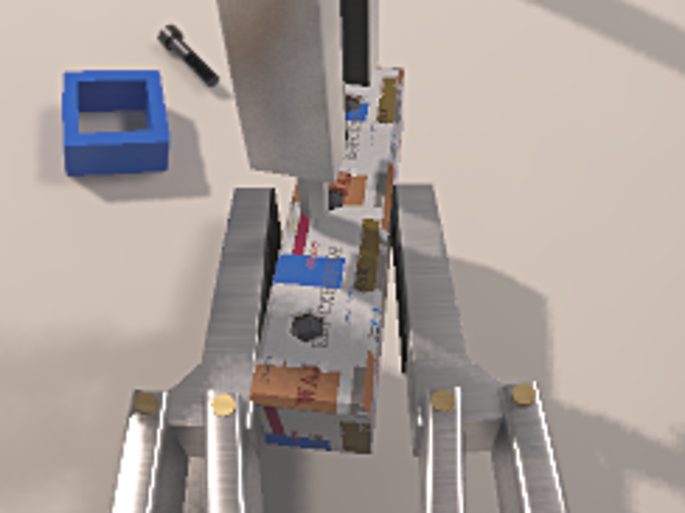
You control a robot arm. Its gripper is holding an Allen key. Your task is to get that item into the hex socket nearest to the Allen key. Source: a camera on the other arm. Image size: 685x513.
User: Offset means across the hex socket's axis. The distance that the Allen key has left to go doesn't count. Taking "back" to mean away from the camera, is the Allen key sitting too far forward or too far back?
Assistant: too far forward
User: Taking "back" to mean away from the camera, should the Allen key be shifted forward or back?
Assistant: back
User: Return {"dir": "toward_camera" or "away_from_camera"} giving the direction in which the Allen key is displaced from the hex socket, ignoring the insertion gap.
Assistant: {"dir": "toward_camera"}
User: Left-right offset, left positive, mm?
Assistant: 3.7 mm
